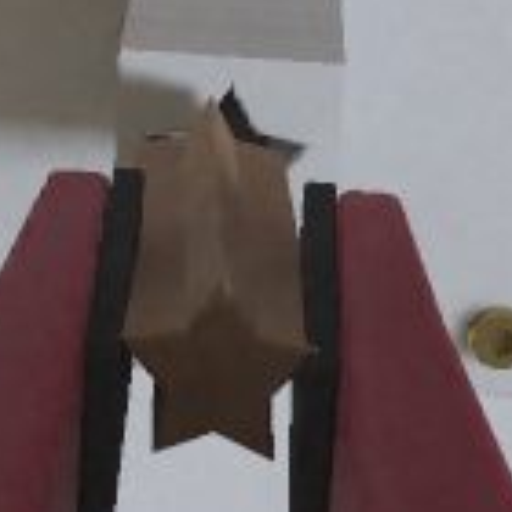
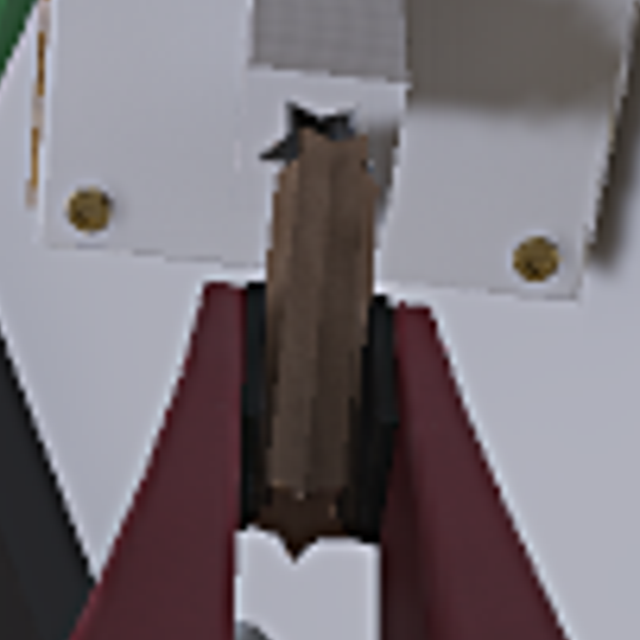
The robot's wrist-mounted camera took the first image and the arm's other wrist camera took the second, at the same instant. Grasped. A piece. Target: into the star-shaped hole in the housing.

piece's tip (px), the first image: (206, 170)
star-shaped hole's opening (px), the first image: (225, 166)
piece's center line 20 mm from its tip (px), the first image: (211, 250)
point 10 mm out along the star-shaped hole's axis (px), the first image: (221, 227)
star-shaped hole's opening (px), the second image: (318, 148)
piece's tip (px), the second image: (329, 164)
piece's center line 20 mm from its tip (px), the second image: (317, 313)
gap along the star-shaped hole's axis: 1.9 mm
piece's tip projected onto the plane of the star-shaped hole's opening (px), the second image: (329, 153)
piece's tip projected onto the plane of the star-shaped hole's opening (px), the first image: (207, 159)
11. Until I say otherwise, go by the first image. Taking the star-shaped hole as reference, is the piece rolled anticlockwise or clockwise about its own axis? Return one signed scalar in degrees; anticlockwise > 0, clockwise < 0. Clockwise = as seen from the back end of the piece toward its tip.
0.0
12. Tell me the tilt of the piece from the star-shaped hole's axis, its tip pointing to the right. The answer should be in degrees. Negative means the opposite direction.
-1.8
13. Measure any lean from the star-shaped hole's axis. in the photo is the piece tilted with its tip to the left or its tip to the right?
left
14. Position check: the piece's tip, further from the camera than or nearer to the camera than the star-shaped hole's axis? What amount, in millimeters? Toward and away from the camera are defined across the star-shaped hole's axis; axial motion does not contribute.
0.3 mm nearer
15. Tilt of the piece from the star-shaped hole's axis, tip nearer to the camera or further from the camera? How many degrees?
8.9 degrees further
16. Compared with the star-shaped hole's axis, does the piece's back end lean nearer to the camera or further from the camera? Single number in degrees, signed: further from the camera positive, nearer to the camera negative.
-8.9
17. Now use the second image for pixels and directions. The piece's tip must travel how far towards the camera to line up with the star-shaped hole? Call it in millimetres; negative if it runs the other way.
0.5
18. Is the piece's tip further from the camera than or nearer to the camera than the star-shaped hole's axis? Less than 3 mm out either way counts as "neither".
neither
